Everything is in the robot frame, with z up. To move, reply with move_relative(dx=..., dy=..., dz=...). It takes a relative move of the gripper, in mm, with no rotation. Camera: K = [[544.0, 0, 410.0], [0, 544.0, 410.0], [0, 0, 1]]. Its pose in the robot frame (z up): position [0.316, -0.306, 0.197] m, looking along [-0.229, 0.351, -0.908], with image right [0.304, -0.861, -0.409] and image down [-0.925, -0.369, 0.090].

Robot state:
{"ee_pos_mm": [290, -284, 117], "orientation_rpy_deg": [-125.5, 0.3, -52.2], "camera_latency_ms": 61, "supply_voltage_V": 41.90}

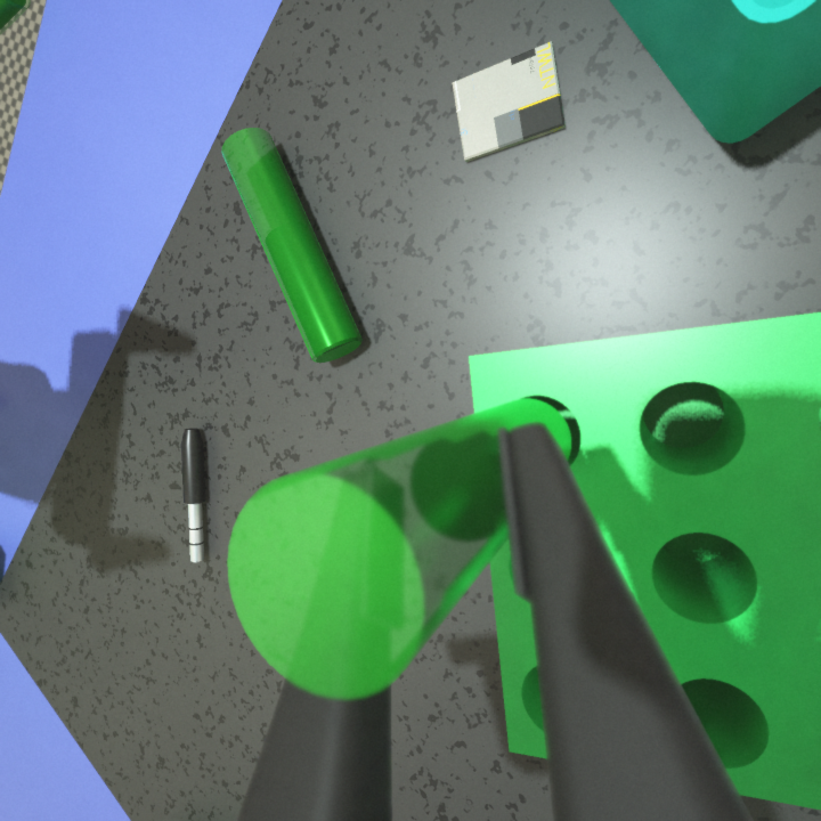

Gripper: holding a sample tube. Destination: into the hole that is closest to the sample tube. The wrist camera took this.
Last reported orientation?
[-125.5, 0.3, -52.2]
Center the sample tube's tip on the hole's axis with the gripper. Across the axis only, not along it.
move_relative(dx=0, dy=-1, dz=0)
